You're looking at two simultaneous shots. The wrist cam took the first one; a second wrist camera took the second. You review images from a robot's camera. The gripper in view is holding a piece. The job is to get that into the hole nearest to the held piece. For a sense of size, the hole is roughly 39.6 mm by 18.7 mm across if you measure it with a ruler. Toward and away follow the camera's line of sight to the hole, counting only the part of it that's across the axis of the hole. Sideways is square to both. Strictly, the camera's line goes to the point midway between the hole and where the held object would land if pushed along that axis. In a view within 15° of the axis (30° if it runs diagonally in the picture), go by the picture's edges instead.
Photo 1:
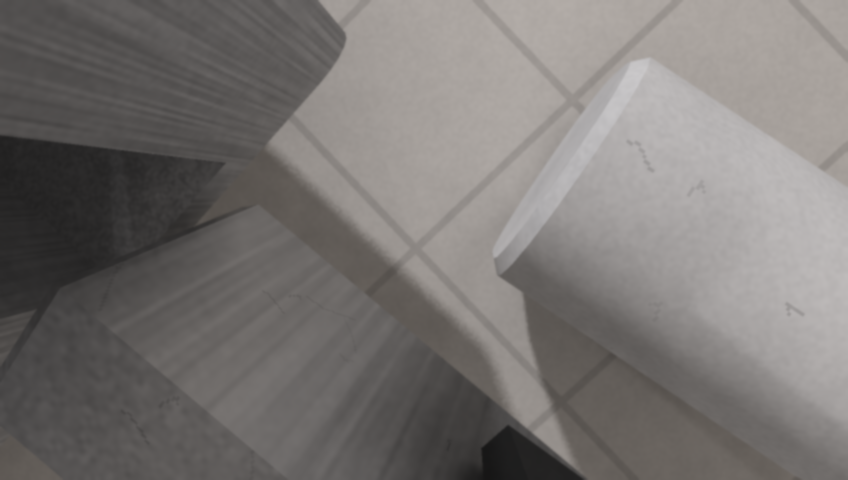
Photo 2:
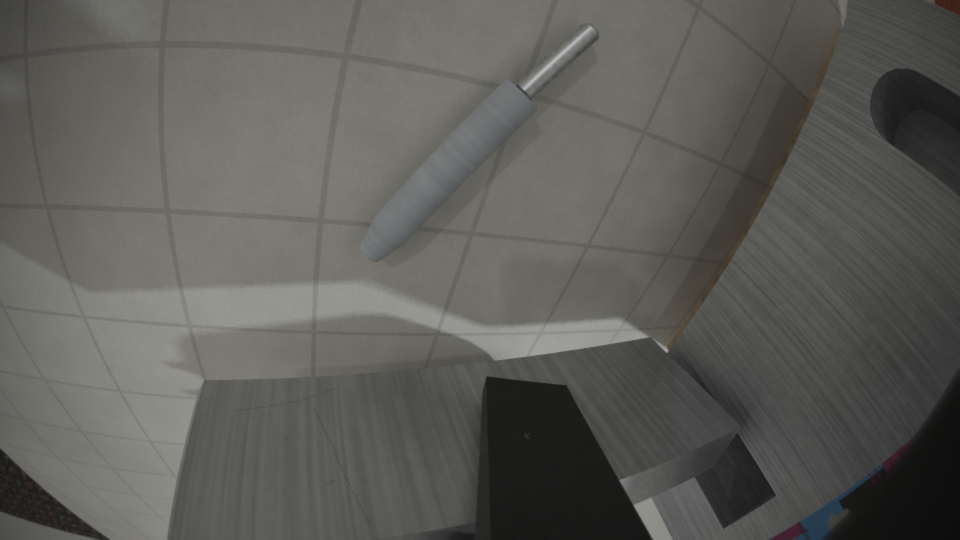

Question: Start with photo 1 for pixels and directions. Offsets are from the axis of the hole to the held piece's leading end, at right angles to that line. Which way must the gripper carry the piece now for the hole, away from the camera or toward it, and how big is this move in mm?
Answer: Toward the camera, 13.8 mm.

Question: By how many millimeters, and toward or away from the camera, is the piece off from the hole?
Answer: 13.8 mm away from the camera.

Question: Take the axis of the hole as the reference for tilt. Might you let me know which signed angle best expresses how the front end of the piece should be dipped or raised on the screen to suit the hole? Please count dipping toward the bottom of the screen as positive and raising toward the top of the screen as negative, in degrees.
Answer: -3°

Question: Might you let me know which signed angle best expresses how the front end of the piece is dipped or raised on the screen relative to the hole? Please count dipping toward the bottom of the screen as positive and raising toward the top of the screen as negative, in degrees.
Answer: +3°
